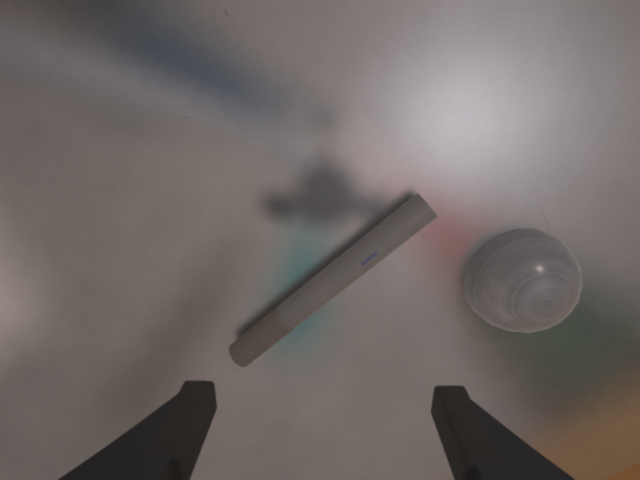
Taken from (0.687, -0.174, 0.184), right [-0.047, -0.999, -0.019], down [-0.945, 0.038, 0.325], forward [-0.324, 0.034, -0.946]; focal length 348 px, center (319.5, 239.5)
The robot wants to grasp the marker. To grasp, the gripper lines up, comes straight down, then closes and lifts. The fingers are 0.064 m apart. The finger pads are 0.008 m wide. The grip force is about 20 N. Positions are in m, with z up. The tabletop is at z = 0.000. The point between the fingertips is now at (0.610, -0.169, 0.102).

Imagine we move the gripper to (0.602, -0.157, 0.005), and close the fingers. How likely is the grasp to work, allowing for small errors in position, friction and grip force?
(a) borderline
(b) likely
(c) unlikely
b

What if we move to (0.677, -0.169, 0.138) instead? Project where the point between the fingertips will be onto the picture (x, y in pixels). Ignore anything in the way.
(298, 199)

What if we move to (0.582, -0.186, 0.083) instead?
(371, 417)

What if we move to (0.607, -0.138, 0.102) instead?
(218, 405)

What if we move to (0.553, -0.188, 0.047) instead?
(366, 404)

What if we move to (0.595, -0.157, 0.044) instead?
(299, 330)

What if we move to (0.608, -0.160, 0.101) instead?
(292, 399)

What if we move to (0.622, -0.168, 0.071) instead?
(317, 307)

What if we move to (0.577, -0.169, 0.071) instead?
(327, 402)
